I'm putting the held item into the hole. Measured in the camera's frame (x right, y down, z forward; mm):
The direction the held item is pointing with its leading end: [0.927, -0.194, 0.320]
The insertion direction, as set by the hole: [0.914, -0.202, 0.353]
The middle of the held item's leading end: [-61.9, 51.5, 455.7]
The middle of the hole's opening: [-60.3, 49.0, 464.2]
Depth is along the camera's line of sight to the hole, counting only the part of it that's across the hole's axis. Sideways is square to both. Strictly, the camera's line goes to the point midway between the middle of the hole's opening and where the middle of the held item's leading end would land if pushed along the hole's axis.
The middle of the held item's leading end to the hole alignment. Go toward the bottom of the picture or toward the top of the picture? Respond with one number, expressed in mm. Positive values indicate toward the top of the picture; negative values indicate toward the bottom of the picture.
+2.7

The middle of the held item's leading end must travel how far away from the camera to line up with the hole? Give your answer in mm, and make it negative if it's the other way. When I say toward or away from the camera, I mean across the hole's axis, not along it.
+7.0

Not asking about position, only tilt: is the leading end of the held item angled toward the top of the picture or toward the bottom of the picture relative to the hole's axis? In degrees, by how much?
Down, 1 degree

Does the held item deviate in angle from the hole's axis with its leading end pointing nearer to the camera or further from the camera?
Nearer
